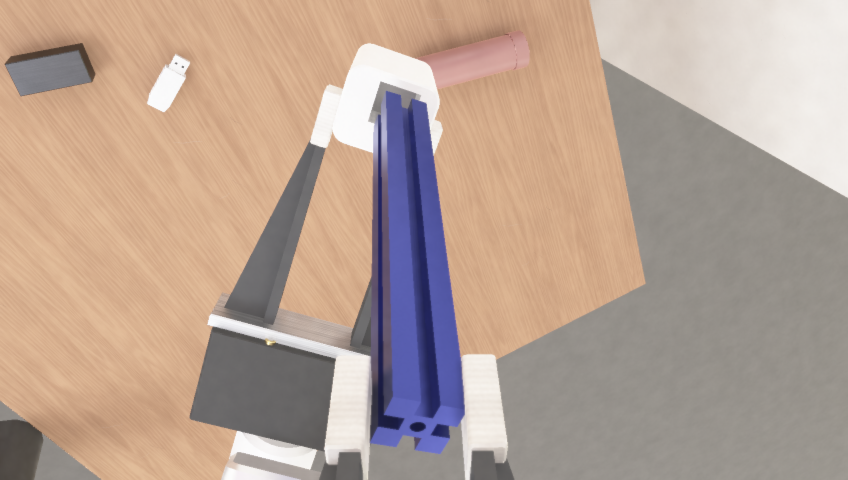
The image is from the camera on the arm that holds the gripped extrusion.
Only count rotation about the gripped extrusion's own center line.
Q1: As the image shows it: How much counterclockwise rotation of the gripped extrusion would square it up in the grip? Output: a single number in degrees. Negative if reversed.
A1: 19

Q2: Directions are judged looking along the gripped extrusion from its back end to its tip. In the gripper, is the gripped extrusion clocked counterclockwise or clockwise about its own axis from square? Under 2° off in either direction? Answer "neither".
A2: clockwise

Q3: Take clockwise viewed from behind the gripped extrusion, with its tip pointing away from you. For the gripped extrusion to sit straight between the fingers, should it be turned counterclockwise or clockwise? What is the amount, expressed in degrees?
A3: counterclockwise, 19°

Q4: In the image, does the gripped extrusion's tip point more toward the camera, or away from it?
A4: away
